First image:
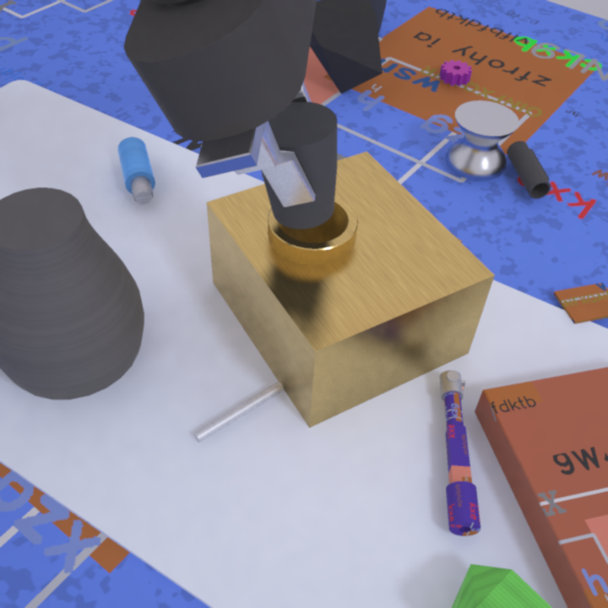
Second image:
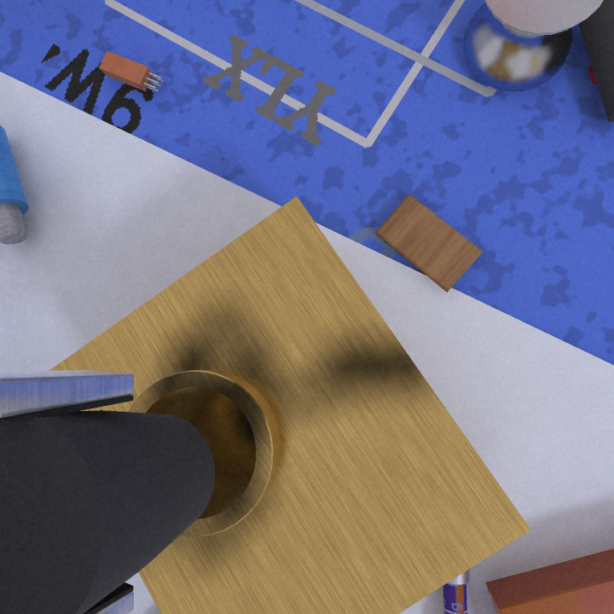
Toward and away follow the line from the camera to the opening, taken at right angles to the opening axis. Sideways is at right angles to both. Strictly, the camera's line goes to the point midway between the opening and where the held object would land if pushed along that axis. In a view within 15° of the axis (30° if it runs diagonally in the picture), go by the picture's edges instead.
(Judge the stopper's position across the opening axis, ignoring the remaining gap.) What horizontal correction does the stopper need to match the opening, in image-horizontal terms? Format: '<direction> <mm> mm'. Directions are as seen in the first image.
right 4.8 mm

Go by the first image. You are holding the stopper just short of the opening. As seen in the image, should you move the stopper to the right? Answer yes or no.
Yes

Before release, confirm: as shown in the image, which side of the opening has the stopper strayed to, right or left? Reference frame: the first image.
Left

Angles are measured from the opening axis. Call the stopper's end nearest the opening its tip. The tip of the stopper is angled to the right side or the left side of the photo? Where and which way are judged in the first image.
It is angled to the right side.

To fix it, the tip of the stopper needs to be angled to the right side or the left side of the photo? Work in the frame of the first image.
It needs to be angled to the left side.

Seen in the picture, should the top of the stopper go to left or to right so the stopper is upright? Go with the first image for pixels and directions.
right

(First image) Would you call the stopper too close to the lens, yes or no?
Yes

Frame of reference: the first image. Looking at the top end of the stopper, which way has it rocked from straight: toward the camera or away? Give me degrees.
Away from the camera, 2°
